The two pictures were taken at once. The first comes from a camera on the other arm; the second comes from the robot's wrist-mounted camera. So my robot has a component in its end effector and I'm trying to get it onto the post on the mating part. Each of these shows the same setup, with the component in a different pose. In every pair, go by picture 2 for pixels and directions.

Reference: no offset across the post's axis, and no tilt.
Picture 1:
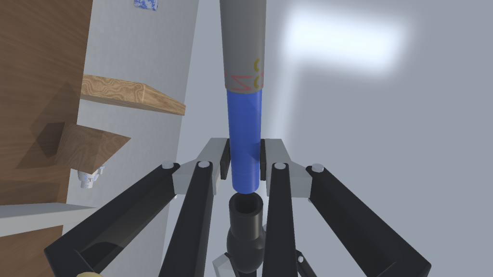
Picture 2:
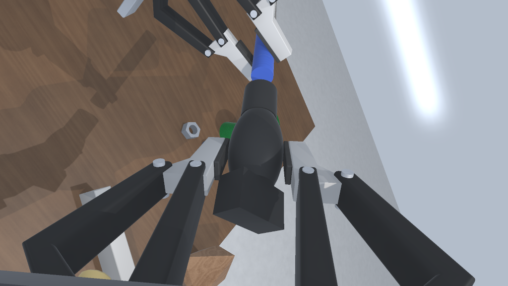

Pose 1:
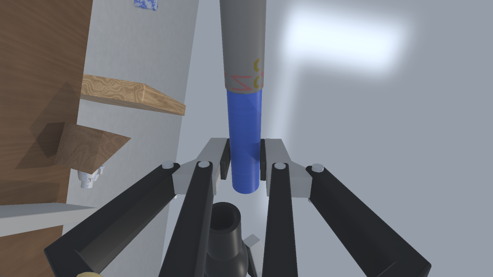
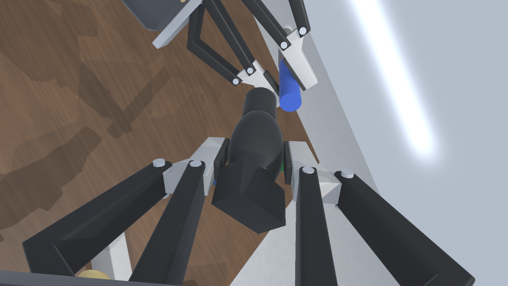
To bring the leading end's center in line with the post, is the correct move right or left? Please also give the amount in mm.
right, 20.9 mm
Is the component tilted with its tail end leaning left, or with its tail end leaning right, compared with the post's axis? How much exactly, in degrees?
0 deg
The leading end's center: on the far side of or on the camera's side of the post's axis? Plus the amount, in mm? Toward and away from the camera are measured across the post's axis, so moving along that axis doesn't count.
camera's side, 6.8 mm
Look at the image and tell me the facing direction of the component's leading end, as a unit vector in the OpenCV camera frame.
[0.07, -0.69, 0.72]
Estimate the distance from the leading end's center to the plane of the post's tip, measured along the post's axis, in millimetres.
7.9 mm

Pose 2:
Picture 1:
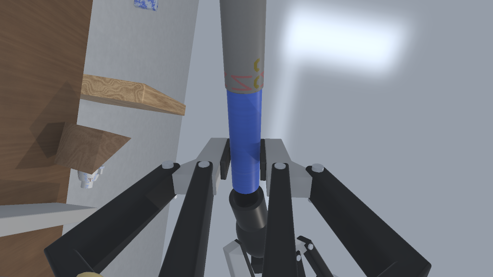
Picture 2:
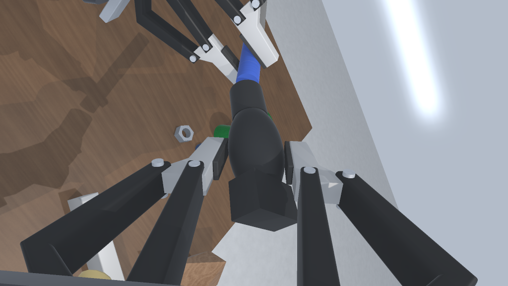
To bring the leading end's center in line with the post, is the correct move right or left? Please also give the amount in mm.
0.0 mm
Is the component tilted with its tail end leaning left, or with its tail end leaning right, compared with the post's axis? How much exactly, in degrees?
right, 12 deg
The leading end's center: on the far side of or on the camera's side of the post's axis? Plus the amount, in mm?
camera's side, 0.2 mm
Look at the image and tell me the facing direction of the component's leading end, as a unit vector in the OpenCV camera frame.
[-0.13, -0.79, 0.60]
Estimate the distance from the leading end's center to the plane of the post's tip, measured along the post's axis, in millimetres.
10.0 mm
